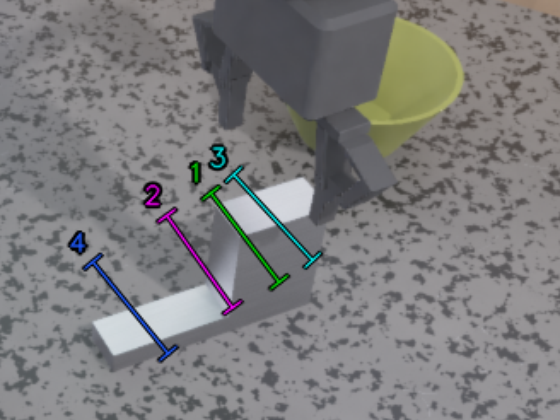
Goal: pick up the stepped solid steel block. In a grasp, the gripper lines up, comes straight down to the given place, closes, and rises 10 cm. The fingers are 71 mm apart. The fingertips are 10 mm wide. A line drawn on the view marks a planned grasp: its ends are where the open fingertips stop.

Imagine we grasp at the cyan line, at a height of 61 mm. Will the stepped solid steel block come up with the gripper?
Yes.
